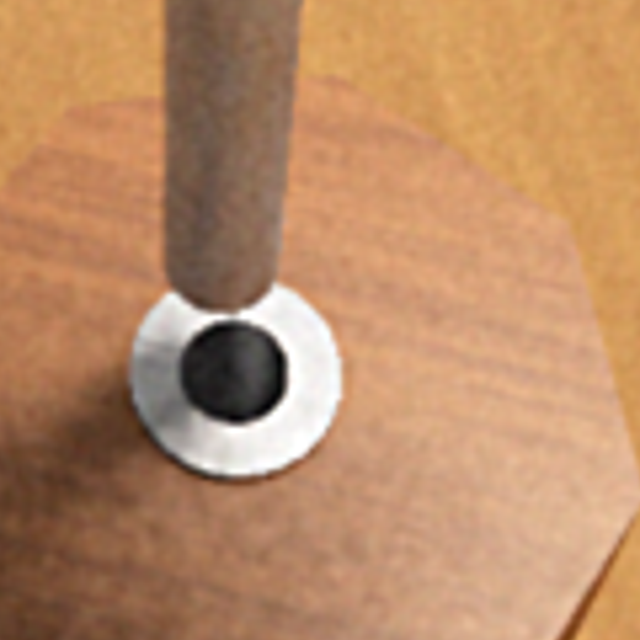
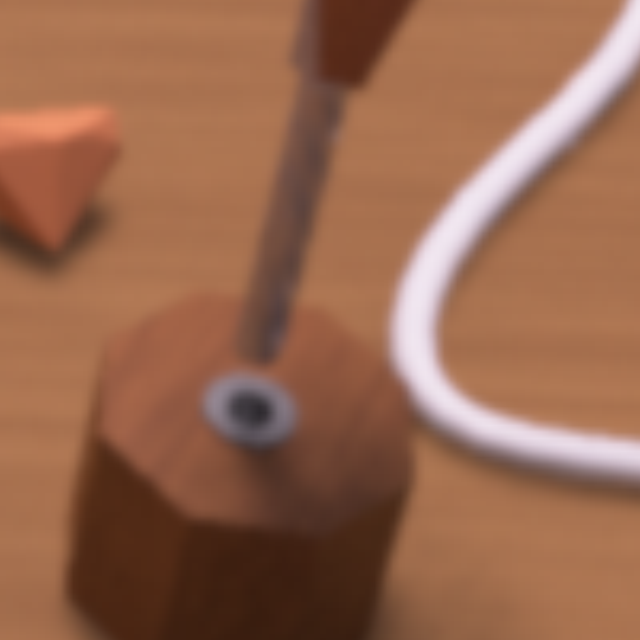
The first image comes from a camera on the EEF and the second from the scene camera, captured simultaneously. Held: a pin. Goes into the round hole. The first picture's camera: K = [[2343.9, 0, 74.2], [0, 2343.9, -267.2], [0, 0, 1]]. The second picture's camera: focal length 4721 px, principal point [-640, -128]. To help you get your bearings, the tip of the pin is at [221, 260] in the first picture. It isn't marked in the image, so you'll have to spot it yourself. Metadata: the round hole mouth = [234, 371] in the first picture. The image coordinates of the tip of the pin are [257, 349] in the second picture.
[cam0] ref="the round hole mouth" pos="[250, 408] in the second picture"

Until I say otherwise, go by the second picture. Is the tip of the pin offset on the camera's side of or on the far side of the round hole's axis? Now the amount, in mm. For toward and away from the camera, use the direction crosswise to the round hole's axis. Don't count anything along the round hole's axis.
Camera's side, 1 mm
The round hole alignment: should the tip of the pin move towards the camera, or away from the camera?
Away
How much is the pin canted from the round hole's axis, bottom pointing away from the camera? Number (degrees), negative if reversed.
1
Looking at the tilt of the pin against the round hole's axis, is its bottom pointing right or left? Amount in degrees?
0 degrees
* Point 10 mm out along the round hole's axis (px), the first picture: [242, 302]
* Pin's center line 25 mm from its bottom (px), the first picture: [230, 37]
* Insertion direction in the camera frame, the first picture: [0.01, 0.62, 0.79]
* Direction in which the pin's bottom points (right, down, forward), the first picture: [0.03, 0.62, 0.79]
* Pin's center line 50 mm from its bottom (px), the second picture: [322, 96]
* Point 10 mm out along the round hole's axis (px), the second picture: [262, 360]
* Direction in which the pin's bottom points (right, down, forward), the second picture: [-0.04, 0.74, 0.67]
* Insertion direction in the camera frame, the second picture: [-0.05, 0.75, 0.66]
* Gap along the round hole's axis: 13 mm
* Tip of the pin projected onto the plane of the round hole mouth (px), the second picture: [241, 413]
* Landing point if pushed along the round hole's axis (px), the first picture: [213, 354]
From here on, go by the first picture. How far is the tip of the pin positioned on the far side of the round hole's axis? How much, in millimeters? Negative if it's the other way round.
1
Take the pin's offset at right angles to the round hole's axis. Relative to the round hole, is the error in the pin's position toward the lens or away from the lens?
Away from the lens
